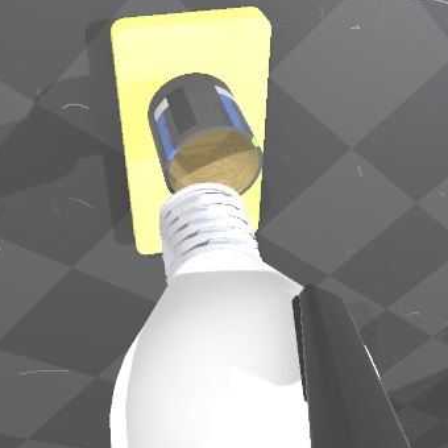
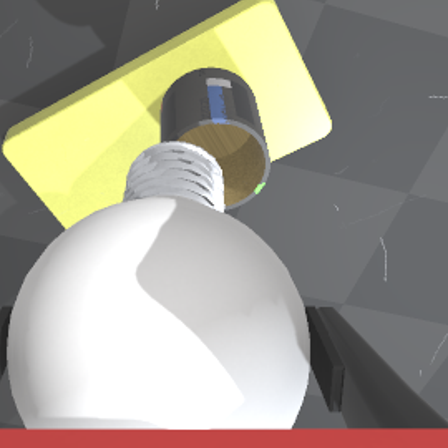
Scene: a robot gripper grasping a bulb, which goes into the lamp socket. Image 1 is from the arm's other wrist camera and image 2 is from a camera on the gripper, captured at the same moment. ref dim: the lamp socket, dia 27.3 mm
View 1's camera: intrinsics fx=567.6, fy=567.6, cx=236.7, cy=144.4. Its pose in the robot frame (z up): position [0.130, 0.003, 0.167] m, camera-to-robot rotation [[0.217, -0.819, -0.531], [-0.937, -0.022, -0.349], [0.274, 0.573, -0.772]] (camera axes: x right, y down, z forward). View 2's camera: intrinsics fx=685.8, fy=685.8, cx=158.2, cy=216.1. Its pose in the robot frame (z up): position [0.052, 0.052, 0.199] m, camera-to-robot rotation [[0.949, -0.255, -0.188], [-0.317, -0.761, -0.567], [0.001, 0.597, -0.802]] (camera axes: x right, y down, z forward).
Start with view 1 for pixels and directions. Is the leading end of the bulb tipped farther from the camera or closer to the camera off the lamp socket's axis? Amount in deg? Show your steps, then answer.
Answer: If it were straight, the bulb would be seen about 44° from end-on
It's seen about 47° from end-on
Its rear end leans 47 - 44 = 3° farther from the camera, so its leading end points closer to the camera
=> closer, 3°
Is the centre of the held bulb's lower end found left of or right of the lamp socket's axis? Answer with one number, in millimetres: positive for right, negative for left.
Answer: -8.1
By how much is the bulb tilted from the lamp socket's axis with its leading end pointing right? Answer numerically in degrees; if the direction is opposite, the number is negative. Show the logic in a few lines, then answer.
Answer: Leading end at [201, 212]
50 mm back along its center line: [238, 371]
If it were straight, that would be at [251, 362]
The difference has a component of 16.1 px left
At about 4.51 px/mm, that's 16.1 / 4.51 = 3.6 mm
Its rear end leans asin(3.6 / 50) = 4° that way, so its leading end points right
=> 4
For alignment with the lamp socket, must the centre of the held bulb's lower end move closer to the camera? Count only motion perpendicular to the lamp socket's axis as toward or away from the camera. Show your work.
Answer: View 1: leading end at [201, 212], lamp socket at [214, 168]
View 2: leading end at [175, 181], lamp socket at [215, 167]
Let g be the gap along the axis, d the offset away from view 1's camera, and s the offset to the right in view 1
s ≈ -8.1 mm
In view 1 it looks 10.4 mm out along the axis: 0.65 g + 0.76 d + 0.03 s = 10.4
In view 2 it looks -10.8 mm across the axis (right is positive): -0.81 d + 0.59 s = -10.8
Solving: g = 7.7 mm, d = 7.4 mm
=> yes
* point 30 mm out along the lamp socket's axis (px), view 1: [243, 240]
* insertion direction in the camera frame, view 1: [-0.27, -0.57, 0.77]
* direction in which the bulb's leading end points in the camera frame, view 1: [-0.21, -0.62, 0.75]
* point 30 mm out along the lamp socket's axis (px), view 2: [224, 235]
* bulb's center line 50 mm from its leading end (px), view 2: [162, 312]
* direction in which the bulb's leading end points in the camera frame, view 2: [0.08, -0.58, 0.81]
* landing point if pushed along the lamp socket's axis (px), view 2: [175, 165]
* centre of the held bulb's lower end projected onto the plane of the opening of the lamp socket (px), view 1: [195, 195]
